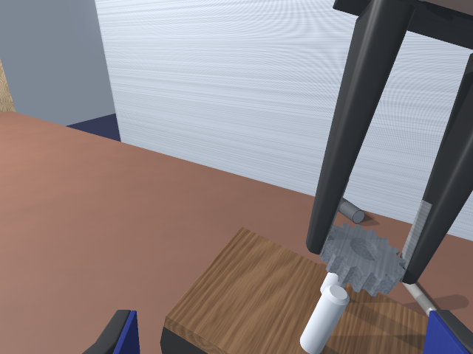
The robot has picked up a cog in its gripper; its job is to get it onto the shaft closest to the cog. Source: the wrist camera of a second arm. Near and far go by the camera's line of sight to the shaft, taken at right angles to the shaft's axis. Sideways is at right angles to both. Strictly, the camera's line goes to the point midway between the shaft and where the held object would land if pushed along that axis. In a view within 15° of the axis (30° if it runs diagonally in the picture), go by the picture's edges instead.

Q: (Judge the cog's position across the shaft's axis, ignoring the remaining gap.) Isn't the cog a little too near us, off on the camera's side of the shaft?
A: Yes

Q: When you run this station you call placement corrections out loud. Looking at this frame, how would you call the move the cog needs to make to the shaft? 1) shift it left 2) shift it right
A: 1
